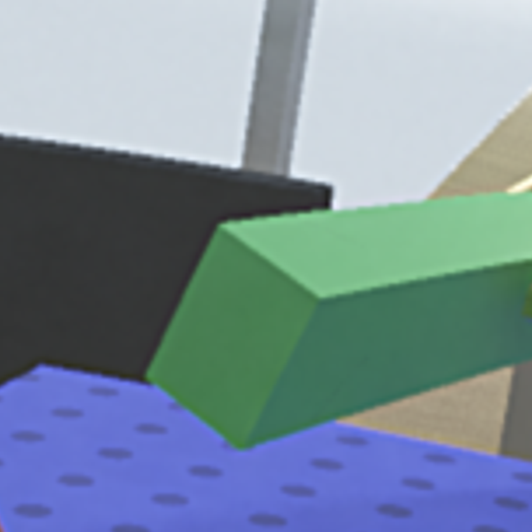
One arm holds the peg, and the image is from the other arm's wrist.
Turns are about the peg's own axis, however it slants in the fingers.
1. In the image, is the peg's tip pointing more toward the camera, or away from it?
toward
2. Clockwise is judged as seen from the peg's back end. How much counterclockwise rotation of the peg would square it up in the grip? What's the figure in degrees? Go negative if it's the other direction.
-16.6
